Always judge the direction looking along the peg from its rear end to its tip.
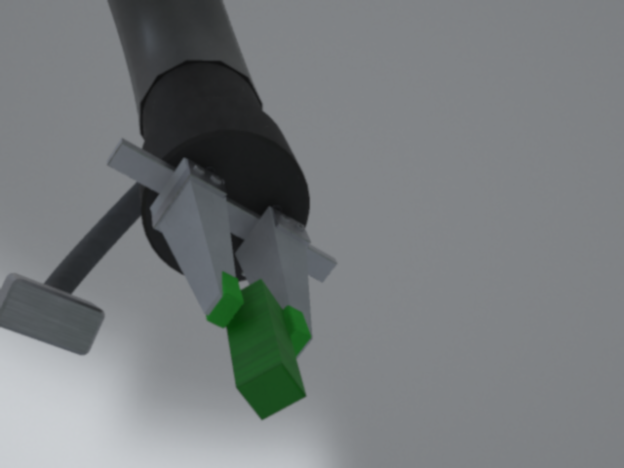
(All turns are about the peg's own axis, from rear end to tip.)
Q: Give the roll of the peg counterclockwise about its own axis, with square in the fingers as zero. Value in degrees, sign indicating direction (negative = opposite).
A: 26
